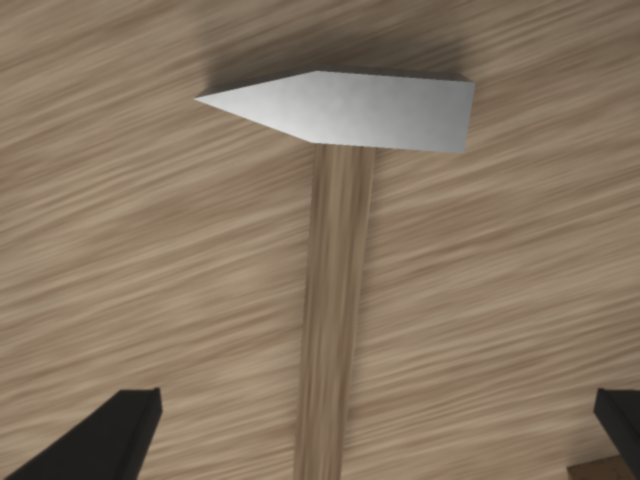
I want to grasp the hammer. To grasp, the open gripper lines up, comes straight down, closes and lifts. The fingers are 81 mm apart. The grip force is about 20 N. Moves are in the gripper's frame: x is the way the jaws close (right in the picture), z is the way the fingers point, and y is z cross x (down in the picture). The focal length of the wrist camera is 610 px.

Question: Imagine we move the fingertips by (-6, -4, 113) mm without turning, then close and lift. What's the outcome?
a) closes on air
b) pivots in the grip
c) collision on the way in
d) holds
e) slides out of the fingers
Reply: d
